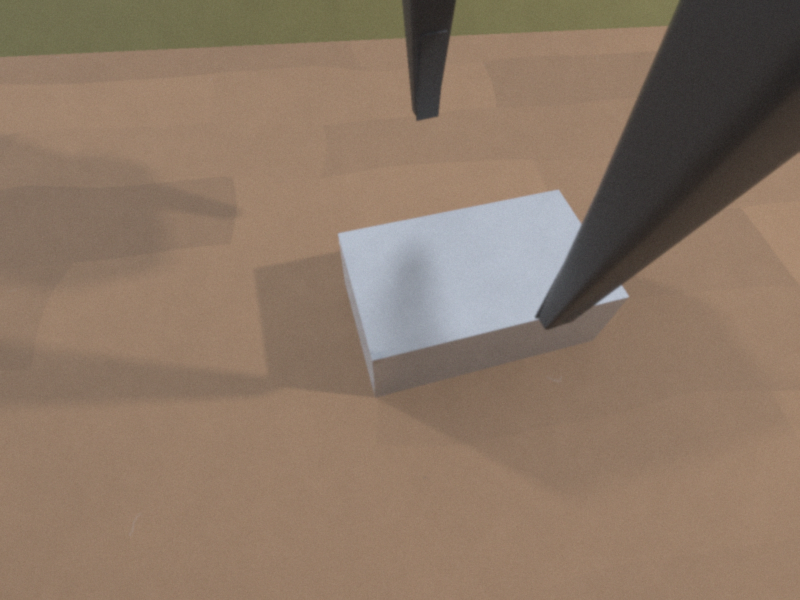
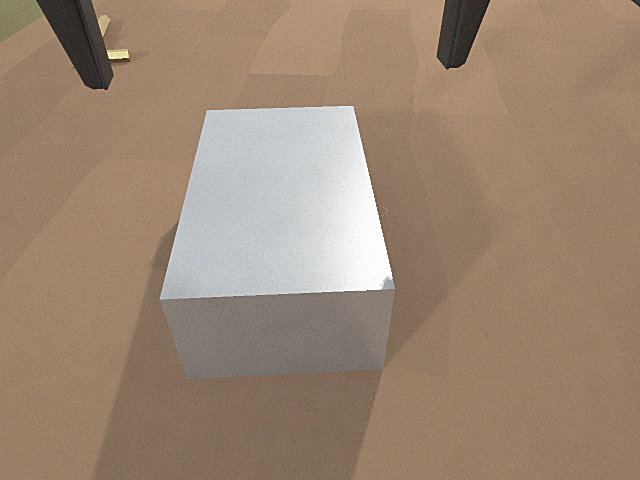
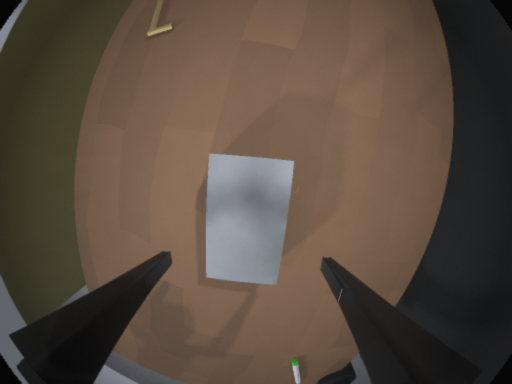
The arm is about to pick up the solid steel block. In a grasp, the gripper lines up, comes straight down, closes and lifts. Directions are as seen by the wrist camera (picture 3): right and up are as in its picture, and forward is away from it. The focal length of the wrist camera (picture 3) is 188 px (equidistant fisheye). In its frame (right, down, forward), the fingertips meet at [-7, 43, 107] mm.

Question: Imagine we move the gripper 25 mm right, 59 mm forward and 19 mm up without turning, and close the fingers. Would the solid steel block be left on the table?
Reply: Yes.

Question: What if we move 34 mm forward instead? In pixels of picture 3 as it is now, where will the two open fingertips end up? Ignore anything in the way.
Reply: [189, 243] and [307, 247]

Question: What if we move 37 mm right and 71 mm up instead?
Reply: [227, 143] and [373, 152]
